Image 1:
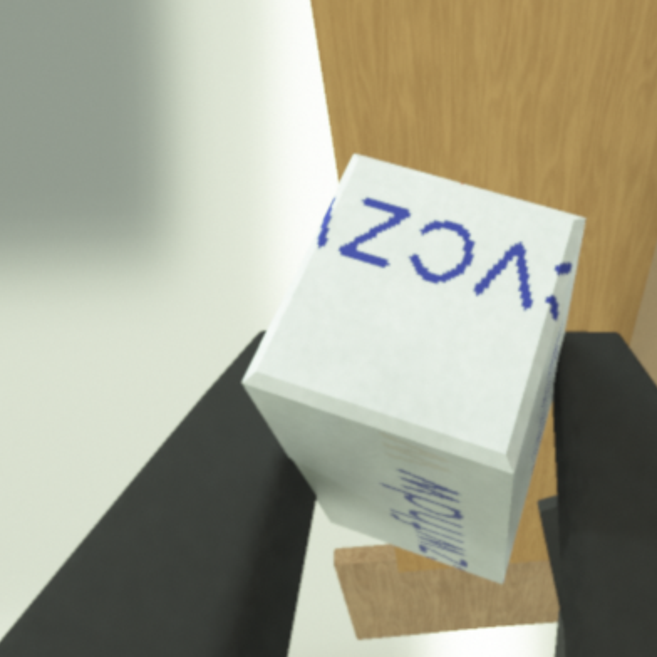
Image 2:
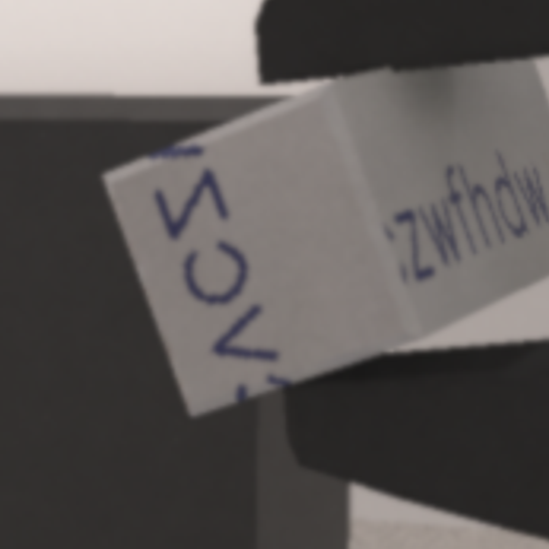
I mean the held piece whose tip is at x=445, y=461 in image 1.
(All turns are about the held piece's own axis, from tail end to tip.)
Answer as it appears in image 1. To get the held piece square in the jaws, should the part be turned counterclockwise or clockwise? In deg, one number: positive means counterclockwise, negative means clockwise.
17
